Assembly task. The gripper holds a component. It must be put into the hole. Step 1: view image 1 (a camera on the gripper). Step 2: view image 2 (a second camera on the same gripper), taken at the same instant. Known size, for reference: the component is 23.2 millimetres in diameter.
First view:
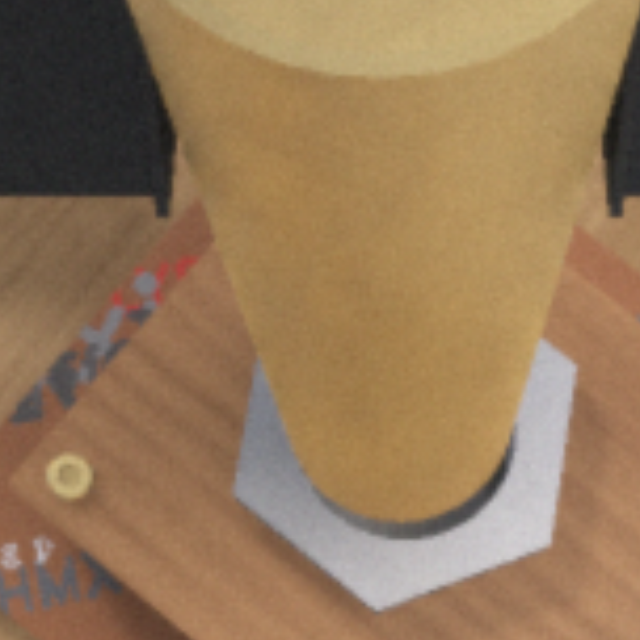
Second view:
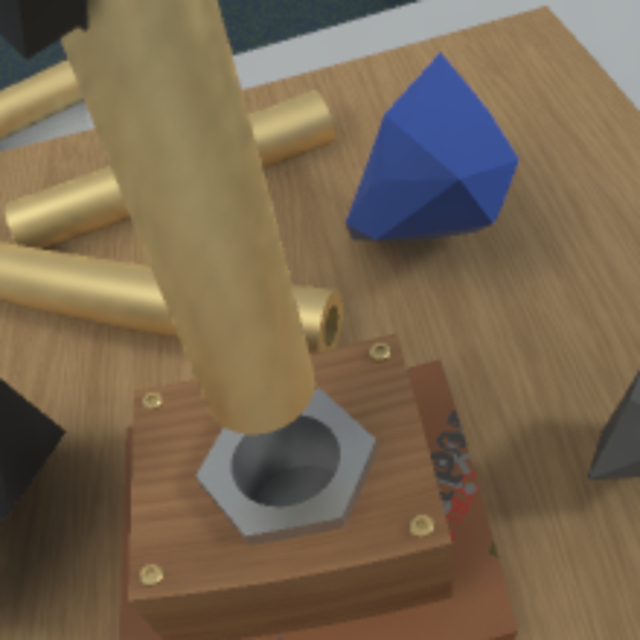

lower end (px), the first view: x=399, y=409
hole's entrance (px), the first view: x=405, y=429
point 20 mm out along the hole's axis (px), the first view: x=407, y=401
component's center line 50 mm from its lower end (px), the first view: x=396, y=301
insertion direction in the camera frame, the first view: [0.00, 0.18, 0.98]
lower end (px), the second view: x=259, y=388
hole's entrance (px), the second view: x=285, y=459
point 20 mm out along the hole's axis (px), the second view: x=269, y=412
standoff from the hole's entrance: 26.5 mm
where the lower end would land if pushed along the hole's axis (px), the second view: x=282, y=452
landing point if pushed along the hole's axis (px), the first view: x=398, y=446
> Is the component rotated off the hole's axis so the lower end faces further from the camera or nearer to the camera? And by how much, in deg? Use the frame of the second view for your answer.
0 degrees
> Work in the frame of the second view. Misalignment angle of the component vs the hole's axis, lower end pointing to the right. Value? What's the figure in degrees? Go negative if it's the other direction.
-1
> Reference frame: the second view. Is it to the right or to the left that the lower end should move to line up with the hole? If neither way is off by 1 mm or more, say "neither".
neither
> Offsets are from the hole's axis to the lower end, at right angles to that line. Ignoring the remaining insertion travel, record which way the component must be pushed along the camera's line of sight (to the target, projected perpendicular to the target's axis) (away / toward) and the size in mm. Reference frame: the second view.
Toward, 2.1 mm
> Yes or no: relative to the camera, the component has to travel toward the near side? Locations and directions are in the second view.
Yes
